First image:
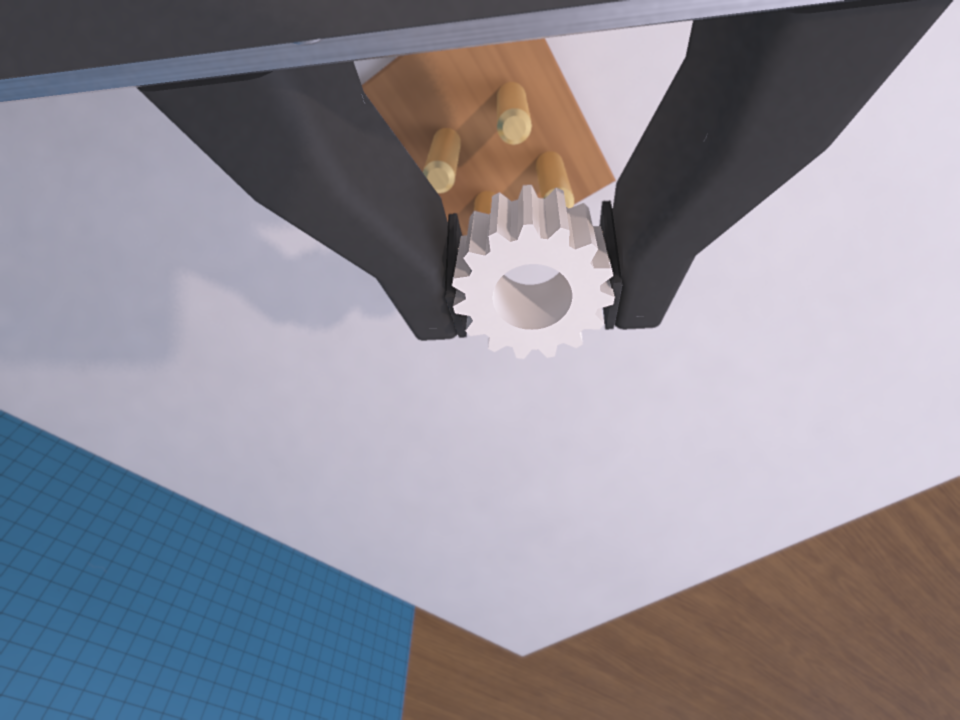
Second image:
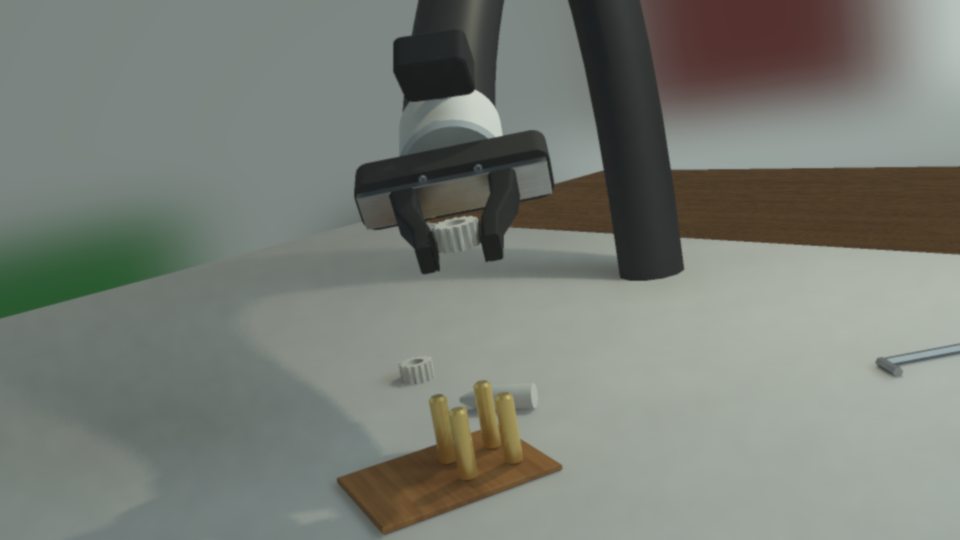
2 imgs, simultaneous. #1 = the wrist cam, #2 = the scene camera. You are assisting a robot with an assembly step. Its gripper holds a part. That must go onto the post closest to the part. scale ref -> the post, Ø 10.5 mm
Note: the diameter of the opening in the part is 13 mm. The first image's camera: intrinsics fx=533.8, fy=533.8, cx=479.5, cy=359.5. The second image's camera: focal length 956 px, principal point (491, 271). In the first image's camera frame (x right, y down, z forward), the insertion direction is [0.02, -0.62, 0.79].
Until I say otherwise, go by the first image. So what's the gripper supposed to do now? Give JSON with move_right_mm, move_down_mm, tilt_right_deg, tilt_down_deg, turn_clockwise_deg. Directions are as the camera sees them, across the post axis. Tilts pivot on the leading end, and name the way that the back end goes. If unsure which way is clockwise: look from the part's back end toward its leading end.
{"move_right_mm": -0.8, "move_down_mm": -0.4, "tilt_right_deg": 2, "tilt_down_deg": -3, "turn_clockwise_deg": 0}
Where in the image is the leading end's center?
(530, 254)
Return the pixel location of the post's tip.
(514, 128)
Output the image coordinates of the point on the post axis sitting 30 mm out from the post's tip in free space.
(517, 160)
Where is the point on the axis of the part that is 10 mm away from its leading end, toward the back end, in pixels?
(531, 284)
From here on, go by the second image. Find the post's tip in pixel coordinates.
(481, 382)
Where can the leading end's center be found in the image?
(459, 246)
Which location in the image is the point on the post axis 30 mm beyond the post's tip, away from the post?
(473, 333)
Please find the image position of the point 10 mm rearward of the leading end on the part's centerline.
(455, 229)
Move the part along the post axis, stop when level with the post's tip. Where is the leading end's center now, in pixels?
(482, 382)
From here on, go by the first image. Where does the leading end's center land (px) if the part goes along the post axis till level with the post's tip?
(516, 129)
